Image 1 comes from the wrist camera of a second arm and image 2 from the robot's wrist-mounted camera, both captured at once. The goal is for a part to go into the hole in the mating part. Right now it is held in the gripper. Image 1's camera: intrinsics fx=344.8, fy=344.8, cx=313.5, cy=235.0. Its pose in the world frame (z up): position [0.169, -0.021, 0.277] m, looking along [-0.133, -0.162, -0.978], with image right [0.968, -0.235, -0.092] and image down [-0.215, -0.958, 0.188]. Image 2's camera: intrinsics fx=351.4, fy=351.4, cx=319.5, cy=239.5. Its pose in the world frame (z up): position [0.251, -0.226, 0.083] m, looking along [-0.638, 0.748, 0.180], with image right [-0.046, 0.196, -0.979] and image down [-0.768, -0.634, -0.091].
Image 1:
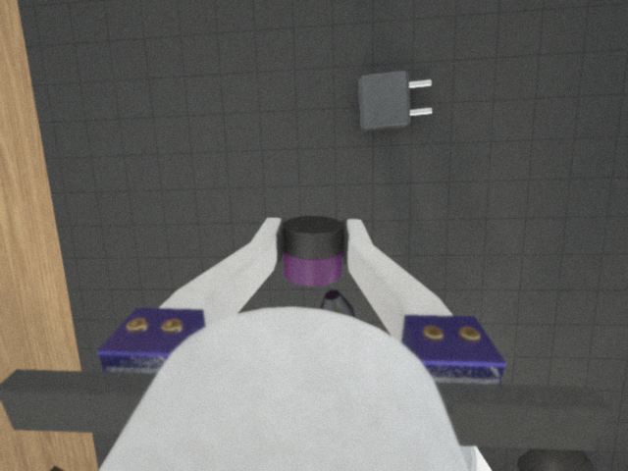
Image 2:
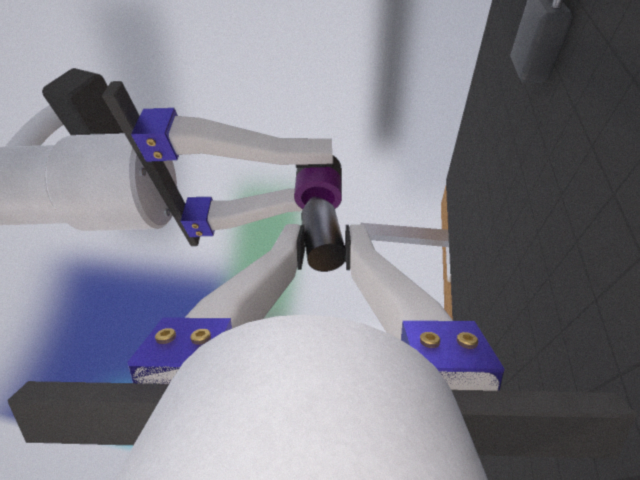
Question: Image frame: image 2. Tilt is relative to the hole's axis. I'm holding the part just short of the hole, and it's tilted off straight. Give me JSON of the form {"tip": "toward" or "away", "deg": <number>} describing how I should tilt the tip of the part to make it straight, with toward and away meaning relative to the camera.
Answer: {"tip": "toward", "deg": 11.9}

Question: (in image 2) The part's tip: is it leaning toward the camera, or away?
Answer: away

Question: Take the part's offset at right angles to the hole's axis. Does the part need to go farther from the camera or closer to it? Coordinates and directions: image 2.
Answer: Farther from the camera, by 9 mm.

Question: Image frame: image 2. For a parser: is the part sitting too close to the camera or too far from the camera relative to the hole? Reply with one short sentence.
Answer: It is too close to the camera.

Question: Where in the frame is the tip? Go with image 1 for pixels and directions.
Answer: x=332, y=294

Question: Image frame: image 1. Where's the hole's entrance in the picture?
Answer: x=312, y=272

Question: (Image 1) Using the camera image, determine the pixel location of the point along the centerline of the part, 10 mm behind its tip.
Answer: x=335, y=310

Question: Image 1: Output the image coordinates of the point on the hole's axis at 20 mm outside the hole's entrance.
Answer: x=312, y=309

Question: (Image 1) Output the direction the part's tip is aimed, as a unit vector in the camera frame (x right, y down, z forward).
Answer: [-0.19, -0.86, -0.48]

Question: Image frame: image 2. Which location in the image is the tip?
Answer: x=315, y=202

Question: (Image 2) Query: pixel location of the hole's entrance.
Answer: x=318, y=198

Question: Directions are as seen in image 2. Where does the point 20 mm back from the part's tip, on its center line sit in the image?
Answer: x=320, y=227

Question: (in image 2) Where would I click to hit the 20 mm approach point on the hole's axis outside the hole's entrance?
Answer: x=316, y=226

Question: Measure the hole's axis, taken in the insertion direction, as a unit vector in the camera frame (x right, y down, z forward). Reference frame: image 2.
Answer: [0.03, -0.82, 0.58]

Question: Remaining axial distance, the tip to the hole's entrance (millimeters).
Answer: 11 mm

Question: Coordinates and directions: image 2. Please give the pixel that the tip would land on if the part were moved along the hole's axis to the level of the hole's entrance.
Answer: x=316, y=186

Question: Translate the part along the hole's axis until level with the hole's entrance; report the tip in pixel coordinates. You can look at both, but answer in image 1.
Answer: x=332, y=273

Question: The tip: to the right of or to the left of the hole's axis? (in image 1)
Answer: right

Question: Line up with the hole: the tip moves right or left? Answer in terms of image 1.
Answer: left
